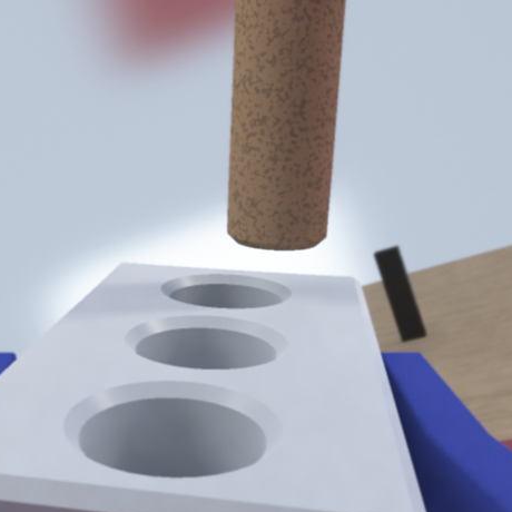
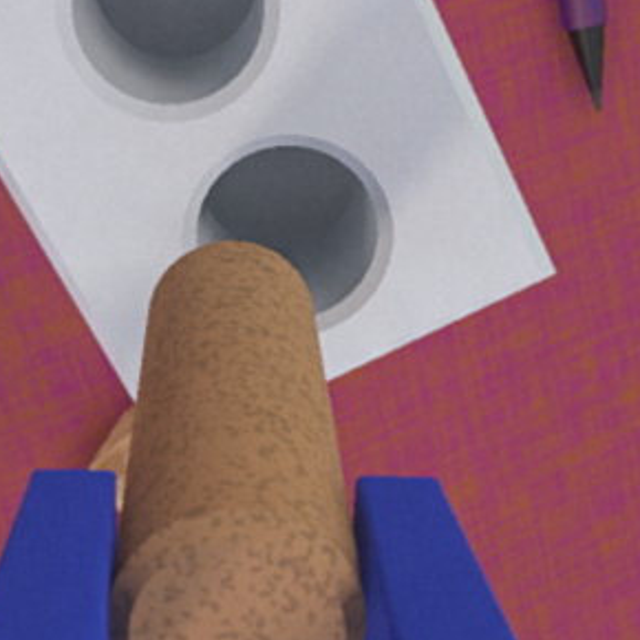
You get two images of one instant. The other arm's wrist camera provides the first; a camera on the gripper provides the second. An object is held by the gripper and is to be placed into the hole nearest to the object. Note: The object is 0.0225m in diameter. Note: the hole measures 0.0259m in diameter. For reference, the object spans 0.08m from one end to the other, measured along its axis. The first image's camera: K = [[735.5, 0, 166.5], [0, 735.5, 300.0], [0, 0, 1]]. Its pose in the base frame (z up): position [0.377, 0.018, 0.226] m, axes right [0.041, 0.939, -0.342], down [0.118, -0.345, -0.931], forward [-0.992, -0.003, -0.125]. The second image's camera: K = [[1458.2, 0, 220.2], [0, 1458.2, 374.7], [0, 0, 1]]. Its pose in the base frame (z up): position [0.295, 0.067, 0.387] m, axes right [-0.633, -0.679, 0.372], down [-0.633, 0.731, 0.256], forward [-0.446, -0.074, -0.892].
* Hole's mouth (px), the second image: (287, 239)
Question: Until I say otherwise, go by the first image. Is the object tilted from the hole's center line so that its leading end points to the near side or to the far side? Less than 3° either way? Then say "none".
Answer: none
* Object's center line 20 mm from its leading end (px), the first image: (281, 152)
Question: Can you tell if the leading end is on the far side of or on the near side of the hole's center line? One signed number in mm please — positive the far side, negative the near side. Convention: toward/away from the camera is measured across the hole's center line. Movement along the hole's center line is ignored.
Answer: +2.2
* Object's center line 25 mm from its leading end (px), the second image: (232, 387)
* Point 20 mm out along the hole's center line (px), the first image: (229, 202)
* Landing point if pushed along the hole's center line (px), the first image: (272, 289)
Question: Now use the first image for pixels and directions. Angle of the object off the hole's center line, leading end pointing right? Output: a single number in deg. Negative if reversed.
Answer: 0
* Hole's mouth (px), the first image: (225, 289)
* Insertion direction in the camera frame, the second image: [0.00, -0.39, 0.92]
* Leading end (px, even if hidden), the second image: (230, 315)
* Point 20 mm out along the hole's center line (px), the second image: (294, 286)
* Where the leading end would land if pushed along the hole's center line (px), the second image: (230, 288)
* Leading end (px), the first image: (275, 242)
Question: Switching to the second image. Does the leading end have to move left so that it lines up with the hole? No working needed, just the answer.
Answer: No
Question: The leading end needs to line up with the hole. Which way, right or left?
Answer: Right
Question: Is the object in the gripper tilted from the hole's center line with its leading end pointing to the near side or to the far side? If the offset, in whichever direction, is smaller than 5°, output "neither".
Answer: neither
